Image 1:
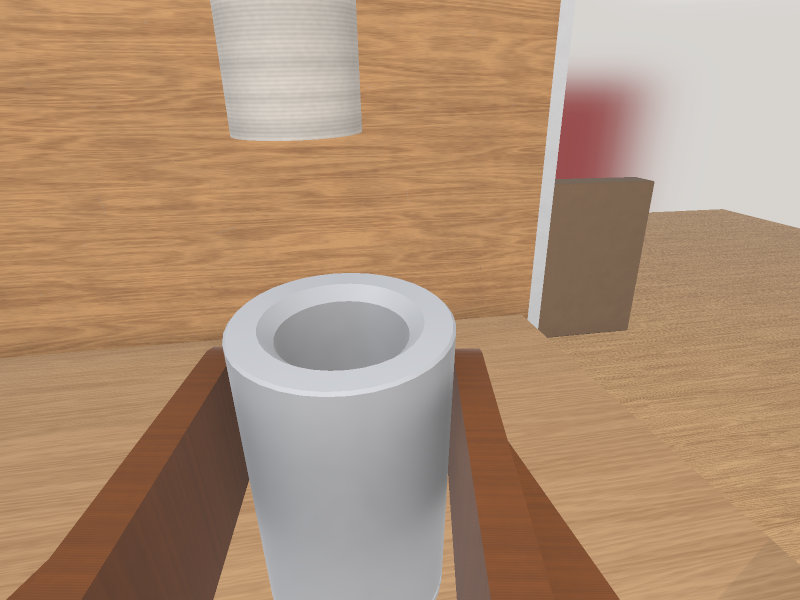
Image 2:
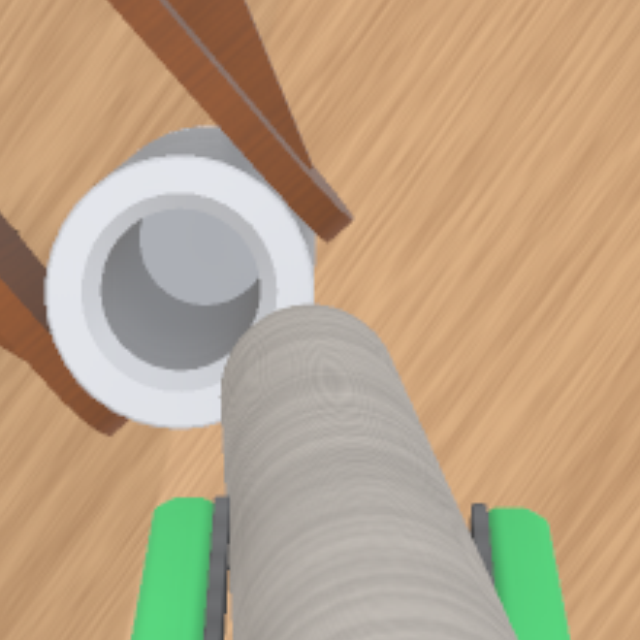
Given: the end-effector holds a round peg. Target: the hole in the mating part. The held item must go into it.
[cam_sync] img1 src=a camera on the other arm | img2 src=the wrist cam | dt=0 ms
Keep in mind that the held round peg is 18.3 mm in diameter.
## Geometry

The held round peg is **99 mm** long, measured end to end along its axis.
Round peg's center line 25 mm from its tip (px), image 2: (326, 465)
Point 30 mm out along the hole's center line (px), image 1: (325, 83)
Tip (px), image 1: (297, 132)
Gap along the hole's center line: 22.0 mm
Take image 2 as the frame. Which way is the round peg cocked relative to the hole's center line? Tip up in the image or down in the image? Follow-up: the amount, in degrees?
Up, 2.6°
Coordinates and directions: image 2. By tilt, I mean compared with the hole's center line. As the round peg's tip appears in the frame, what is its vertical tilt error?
Tip tilted up
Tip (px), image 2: (309, 393)
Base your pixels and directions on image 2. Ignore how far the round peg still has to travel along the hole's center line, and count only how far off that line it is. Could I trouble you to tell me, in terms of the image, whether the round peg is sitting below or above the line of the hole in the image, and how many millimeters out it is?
Below, 6.9 mm
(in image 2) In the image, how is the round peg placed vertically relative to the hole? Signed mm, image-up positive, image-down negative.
-6.9 mm
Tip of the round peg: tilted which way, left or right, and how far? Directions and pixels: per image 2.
3.8° to the left
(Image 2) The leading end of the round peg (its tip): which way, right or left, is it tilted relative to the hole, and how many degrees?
Left, 3.8°
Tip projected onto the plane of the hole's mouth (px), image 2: (310, 353)
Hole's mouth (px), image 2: (179, 292)
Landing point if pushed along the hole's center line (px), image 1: (310, 272)
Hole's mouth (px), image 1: (341, 321)
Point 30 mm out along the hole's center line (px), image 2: (156, 339)
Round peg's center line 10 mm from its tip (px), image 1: (290, 54)
